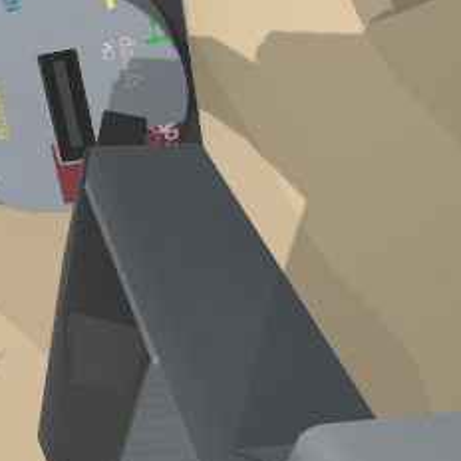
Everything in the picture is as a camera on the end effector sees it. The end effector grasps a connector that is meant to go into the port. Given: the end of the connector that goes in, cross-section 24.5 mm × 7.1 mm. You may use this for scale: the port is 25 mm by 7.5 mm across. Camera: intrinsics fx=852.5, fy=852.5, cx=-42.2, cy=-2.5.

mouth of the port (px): [68, 107]
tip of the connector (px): [112, 170]
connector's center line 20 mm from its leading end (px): [104, 258]
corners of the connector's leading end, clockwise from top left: [103, 108], [147, 117], [120, 228], [80, 219]
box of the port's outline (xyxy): [36, 47, 99, 163]
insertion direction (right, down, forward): [0.04, -0.43, 0.90]
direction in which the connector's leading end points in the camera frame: [0.21, -0.48, 0.85]
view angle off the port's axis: 33°
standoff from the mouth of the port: 21 mm
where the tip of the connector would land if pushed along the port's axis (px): [99, 103]
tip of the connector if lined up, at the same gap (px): [77, 175]
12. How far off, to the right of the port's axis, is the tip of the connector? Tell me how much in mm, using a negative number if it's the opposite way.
6
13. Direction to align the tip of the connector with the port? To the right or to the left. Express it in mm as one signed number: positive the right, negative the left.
-6
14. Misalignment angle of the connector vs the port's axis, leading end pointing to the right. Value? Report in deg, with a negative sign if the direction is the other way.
10
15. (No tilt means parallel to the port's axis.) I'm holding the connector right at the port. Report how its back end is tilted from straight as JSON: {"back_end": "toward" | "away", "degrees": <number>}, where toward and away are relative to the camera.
{"back_end": "away", "degrees": 2}
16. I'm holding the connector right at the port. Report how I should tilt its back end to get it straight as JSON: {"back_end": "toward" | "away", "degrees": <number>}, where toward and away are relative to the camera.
{"back_end": "toward", "degrees": 2}
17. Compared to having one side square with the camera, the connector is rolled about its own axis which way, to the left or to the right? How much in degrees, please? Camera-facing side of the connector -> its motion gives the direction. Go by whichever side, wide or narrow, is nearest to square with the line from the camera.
6° right
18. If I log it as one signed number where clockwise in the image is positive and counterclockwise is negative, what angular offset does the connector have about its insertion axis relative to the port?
19°
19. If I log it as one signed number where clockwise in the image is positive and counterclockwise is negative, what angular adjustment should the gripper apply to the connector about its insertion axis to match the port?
-19°
